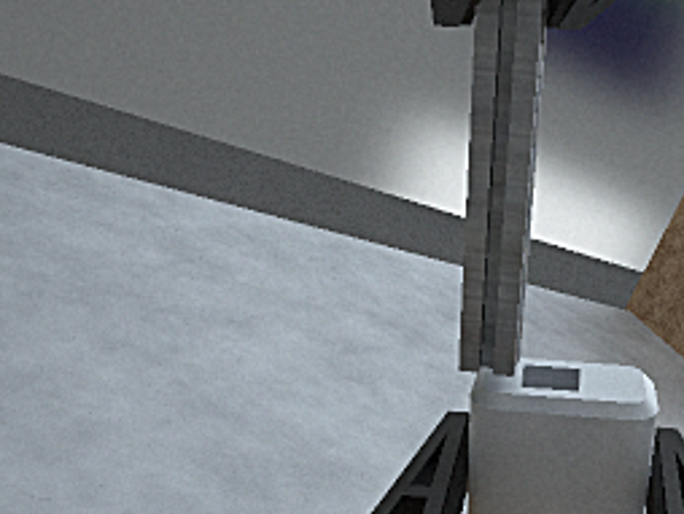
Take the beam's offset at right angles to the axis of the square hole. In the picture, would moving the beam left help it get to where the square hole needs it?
No
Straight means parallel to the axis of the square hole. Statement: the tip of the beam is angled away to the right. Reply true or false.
false
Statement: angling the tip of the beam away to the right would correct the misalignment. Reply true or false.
true
